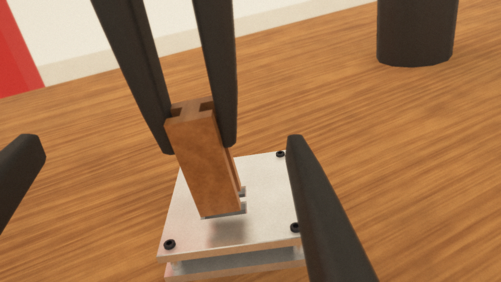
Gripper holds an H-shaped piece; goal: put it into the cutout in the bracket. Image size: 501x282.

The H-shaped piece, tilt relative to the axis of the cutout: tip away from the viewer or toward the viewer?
away

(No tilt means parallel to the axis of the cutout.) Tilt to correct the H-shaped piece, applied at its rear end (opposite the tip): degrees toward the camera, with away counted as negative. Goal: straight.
-4°

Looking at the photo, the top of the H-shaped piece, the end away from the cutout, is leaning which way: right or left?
left

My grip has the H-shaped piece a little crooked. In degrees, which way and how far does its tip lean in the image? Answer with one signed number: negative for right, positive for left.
-4°

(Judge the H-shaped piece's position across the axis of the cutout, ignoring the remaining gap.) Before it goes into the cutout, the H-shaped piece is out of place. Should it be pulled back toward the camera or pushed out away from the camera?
Pushed out

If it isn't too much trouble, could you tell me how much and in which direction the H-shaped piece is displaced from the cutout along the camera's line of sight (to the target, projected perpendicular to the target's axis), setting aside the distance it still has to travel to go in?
10.2 mm toward the camera

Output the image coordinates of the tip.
[221, 199]

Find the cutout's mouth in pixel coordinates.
[224, 201]

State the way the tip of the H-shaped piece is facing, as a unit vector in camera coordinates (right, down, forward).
[0.21, 0.82, 0.54]

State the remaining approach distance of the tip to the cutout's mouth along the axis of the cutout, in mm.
9.2 mm

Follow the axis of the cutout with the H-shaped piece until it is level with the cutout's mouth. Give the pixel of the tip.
[225, 214]

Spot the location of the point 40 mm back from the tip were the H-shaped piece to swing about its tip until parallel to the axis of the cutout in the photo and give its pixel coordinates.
[204, 125]
